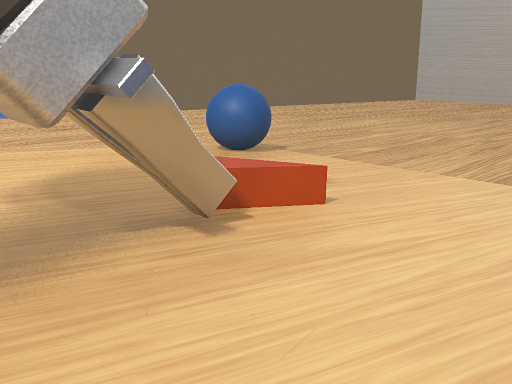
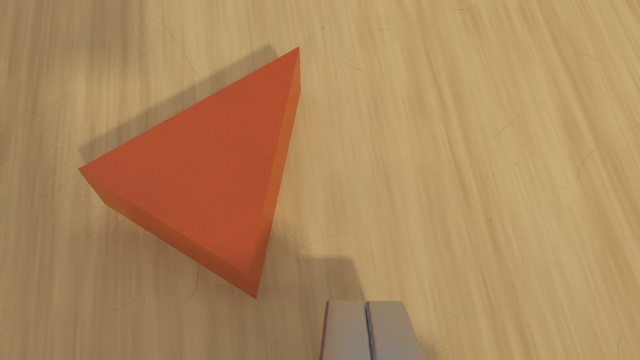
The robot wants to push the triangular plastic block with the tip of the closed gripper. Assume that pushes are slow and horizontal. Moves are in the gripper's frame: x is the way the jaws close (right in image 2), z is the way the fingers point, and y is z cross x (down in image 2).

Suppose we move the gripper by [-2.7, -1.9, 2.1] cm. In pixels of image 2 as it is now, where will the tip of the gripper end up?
[236, 210]

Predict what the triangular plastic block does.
It slides, and turns clockwise by about 20° (seen from above).

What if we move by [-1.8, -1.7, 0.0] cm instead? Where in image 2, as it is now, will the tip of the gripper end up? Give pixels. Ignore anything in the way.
[273, 268]
